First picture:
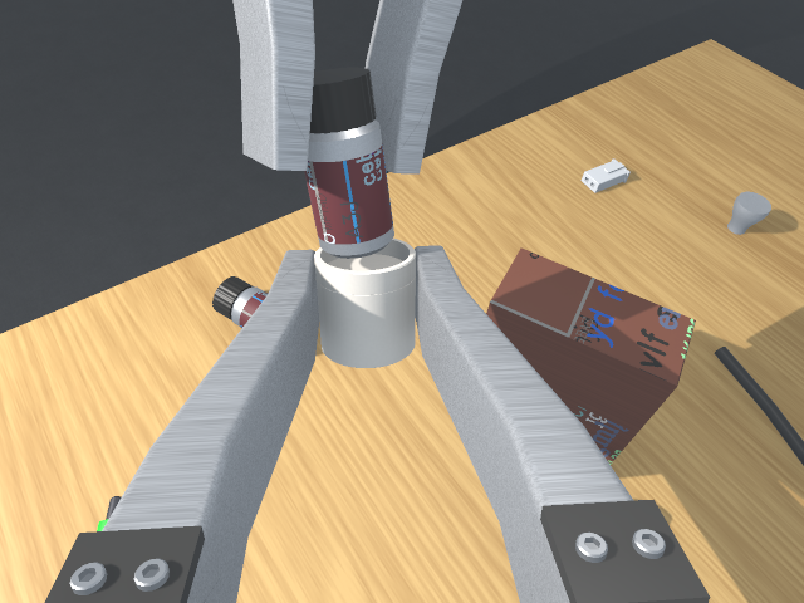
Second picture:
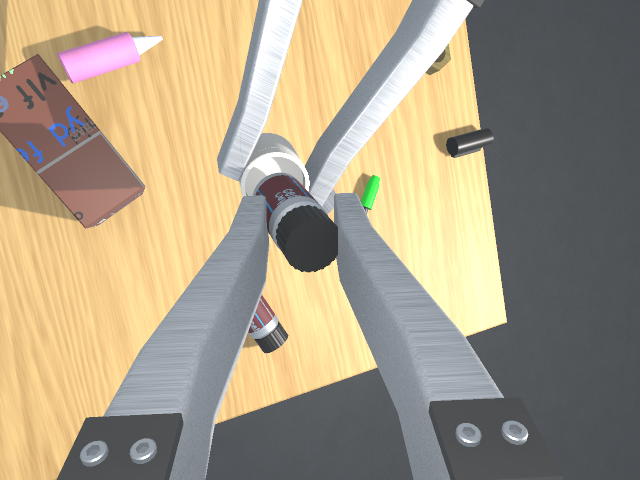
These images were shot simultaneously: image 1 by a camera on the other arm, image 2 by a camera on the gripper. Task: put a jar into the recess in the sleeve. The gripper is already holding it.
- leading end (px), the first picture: [358, 244]
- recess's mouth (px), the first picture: [365, 252]
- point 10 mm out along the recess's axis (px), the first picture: [364, 220]
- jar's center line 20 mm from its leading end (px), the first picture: [347, 181]
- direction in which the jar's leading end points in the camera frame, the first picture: [0.12, 0.85, 0.51]
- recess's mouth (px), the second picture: [275, 186]
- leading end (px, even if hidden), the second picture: [276, 195]
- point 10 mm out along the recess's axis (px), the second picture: [279, 194]
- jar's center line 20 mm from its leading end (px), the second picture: [290, 213]
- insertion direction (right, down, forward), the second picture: [-0.22, -0.46, 0.86]
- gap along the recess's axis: 1.4 mm
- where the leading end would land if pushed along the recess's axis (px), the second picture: [276, 194]
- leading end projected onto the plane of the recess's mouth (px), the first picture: [358, 248]
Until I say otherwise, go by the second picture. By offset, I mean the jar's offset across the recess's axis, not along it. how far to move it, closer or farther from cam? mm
closer, 3.9 mm
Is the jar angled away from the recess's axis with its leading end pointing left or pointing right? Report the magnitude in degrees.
7° left
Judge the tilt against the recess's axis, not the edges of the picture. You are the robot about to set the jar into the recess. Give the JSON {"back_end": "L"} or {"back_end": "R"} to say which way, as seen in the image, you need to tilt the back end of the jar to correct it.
{"back_end": "L"}
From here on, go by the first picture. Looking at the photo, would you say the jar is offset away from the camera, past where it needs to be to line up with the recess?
Yes
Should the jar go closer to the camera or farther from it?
Closer
